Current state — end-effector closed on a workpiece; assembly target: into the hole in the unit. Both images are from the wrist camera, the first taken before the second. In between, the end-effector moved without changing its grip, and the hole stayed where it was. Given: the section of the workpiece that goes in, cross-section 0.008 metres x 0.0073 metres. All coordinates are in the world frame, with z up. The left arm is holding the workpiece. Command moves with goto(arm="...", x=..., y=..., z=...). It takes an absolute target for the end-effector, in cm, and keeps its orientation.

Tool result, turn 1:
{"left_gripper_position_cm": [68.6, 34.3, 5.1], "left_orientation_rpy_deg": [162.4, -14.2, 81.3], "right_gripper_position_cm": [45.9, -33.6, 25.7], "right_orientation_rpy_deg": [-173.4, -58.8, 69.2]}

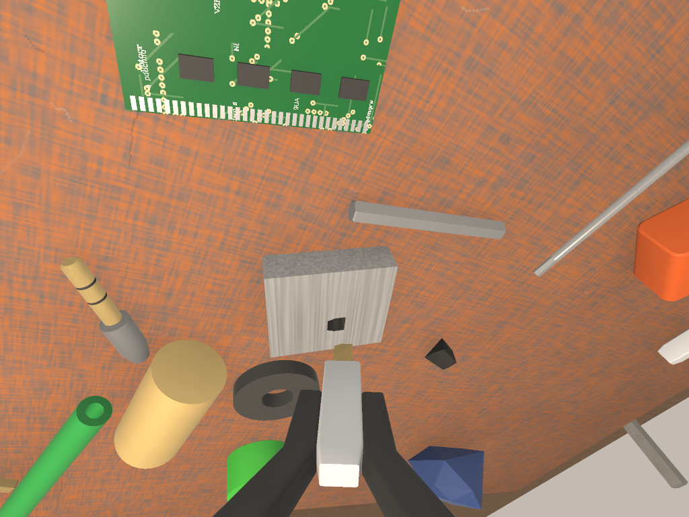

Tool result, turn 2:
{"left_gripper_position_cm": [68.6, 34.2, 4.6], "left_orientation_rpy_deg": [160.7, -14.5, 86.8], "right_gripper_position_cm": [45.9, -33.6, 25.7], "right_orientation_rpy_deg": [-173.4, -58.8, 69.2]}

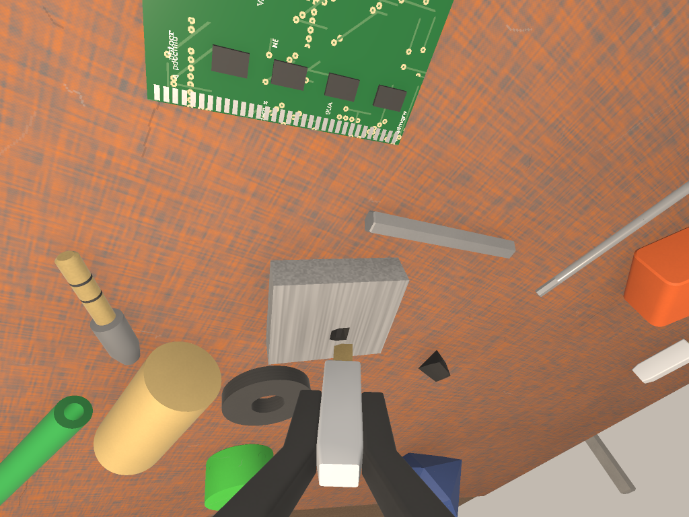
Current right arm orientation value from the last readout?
[-173.4, -58.8, 69.2]

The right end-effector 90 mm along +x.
goto(arm="right", x=54.9, y=-33.6, z=25.7)
